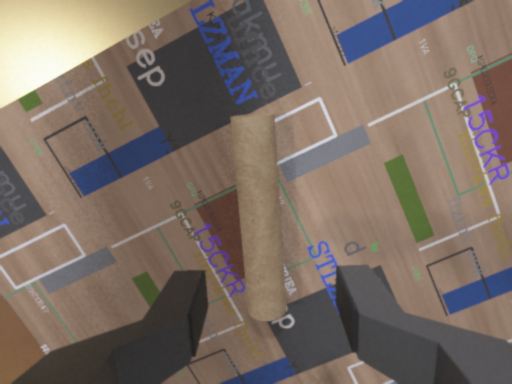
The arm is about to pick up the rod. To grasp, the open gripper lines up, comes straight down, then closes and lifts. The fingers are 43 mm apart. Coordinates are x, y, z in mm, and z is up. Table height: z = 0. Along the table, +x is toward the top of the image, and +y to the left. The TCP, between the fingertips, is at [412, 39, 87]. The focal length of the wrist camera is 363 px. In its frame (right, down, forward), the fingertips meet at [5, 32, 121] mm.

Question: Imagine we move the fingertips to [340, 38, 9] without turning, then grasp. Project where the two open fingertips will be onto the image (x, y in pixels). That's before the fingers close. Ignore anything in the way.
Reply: [232, 330] and [305, 328]

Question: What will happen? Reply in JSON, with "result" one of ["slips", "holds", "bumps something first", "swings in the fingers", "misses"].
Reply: {"result": "misses"}

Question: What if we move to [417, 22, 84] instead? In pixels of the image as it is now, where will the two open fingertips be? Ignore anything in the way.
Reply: [257, 273] and [385, 269]

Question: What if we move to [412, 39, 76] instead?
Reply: [211, 274] and [330, 270]

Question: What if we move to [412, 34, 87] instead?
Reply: [222, 288] and [351, 284]

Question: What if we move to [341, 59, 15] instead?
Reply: [195, 334] and [269, 333]

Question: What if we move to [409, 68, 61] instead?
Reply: [145, 263] and [250, 260]

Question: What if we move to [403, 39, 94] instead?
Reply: [204, 327] and [338, 323]
